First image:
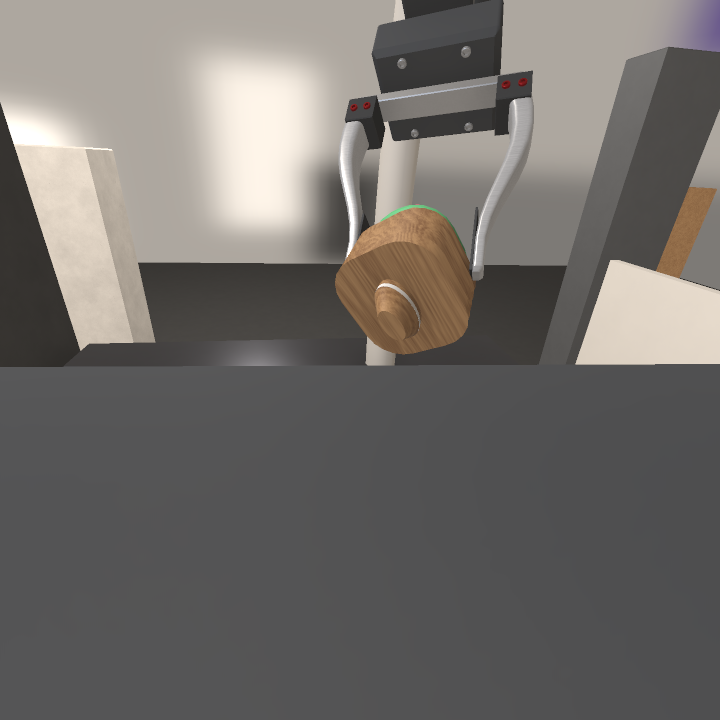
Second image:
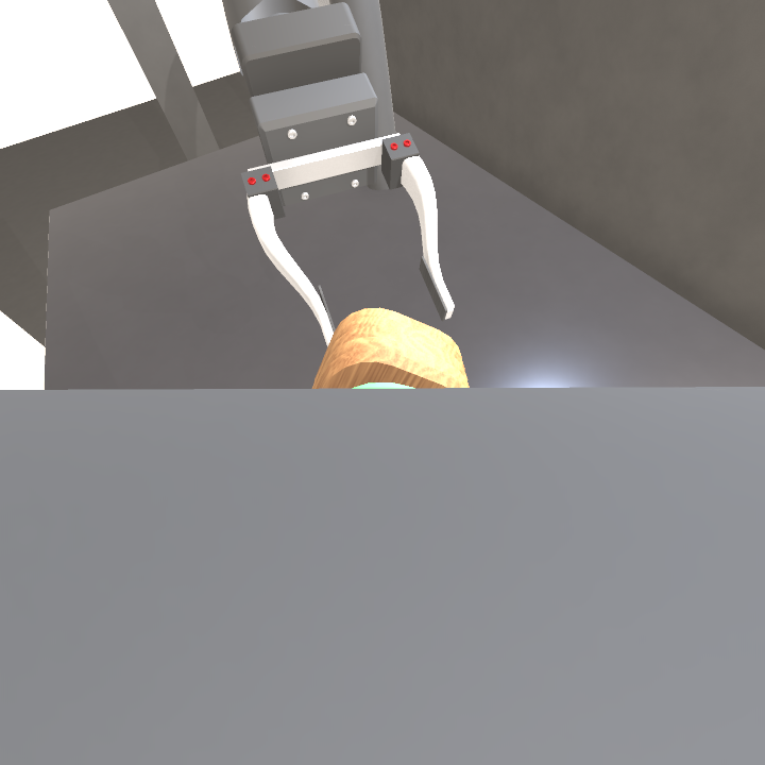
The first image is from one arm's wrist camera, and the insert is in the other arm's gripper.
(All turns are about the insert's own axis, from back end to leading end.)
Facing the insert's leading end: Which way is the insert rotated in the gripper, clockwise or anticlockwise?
Anticlockwise
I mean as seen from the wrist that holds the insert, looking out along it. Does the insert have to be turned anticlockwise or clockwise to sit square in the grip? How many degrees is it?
24° anticlockwise
